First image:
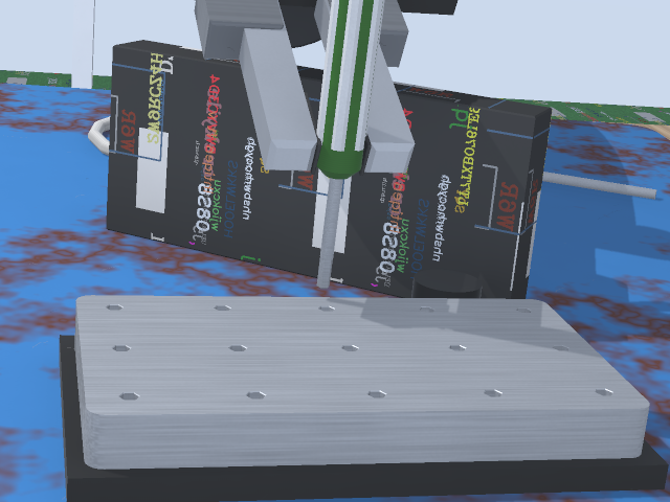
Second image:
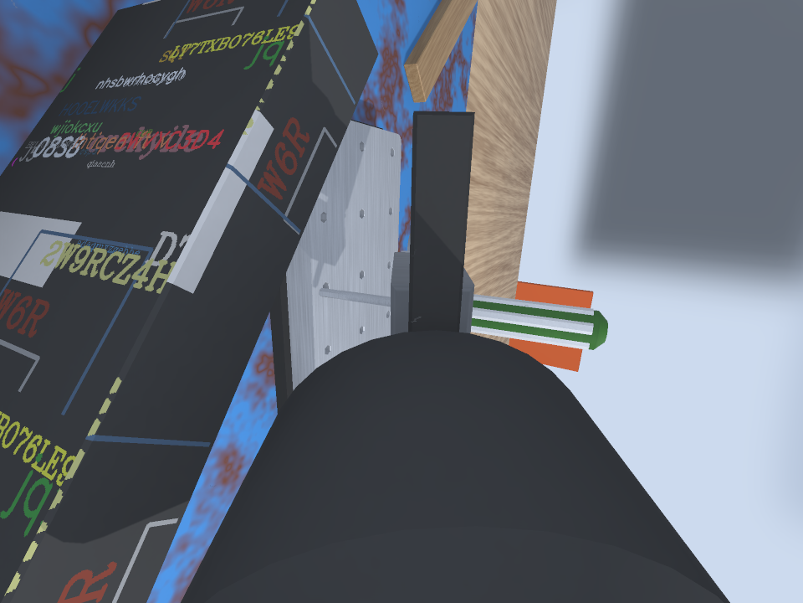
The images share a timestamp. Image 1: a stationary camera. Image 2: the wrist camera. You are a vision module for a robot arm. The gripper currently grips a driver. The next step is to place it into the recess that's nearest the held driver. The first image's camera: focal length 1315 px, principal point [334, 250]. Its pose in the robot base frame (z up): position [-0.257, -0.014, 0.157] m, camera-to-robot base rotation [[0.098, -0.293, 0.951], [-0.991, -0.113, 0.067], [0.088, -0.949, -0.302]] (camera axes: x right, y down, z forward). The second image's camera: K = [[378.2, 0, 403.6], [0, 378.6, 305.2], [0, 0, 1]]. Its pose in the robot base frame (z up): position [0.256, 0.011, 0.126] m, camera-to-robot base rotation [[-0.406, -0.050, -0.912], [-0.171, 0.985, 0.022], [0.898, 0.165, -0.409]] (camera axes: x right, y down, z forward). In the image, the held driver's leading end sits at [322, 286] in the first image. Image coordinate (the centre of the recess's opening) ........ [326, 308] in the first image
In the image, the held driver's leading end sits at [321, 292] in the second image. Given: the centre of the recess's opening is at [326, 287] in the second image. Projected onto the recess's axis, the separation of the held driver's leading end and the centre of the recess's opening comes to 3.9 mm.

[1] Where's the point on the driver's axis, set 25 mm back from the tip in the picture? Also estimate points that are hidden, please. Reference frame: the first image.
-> [332, 211]
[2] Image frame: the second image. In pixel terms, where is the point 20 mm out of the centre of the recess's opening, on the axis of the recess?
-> [363, 293]
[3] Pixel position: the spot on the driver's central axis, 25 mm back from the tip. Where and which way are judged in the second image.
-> [373, 299]
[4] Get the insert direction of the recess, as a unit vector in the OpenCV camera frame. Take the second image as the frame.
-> [-0.90, -0.17, 0.41]
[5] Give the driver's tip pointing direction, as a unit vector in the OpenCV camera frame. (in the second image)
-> [-0.94, -0.13, 0.31]
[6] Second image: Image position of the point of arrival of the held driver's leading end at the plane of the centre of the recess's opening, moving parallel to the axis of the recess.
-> [313, 290]
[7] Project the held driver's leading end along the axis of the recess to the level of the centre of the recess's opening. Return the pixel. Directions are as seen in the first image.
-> [321, 298]
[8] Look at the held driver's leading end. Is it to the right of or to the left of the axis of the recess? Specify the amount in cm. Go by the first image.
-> 0.17 cm left
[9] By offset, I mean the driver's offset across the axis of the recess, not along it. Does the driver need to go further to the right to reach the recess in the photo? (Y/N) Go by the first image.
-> Y
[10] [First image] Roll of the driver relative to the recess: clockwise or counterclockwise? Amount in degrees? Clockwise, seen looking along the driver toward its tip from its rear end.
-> Can't tell exactly from this view: probably between 30 deg clockwise and 8 deg counterclockwise. A closer look or another angle would help.
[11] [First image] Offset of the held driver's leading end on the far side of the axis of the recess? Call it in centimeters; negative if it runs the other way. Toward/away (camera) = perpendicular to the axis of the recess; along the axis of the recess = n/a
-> 0.86
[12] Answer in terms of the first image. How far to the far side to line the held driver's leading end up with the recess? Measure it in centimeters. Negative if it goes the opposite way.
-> -0.86
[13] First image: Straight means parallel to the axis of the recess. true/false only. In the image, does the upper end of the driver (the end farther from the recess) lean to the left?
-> false
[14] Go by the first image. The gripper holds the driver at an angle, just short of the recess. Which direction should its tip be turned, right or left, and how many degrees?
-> Right, 2 degrees
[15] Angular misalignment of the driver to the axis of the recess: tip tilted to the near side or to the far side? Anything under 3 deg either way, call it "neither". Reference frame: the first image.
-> far side
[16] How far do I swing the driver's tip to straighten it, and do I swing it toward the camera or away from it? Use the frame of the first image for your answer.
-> 6°, toward the camera
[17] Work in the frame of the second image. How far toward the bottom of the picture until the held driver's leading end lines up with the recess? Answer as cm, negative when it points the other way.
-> -0.25
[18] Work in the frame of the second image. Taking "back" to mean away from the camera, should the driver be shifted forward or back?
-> back
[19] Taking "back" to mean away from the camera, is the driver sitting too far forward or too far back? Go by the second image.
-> too far forward
